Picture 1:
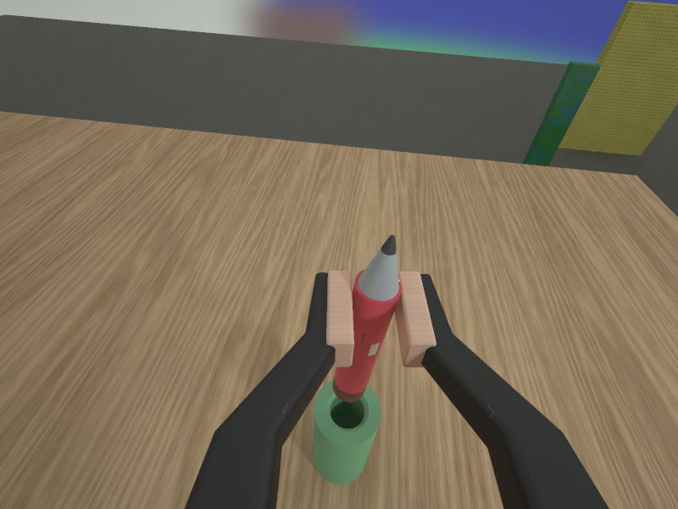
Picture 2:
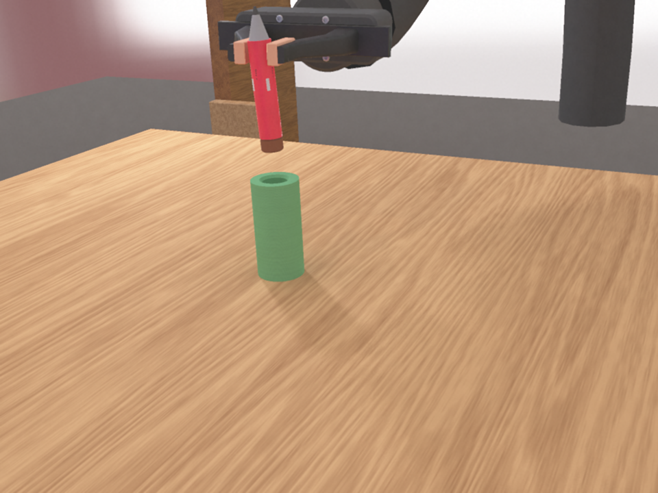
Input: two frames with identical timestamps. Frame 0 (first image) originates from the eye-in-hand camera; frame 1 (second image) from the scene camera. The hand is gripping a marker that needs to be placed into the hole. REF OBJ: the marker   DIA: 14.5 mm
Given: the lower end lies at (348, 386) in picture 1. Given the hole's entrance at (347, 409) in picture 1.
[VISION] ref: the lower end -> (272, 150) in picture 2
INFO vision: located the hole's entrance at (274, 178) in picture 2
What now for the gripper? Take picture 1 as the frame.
Swing the marker's top 3.3 degrees to the left, pivoting on its lower end. Shift the marker 1.2 mm to the right and 1.5 mm toward the viewer. Then slide it straight in.
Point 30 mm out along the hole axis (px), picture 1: (352, 379)
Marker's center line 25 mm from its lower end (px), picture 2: (267, 111)
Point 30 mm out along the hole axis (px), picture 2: (271, 134)
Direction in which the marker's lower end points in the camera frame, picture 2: [0.09, 0.93, 0.36]
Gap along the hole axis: 19.6 mm
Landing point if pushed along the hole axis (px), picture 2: (274, 179)
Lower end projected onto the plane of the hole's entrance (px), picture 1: (345, 405)
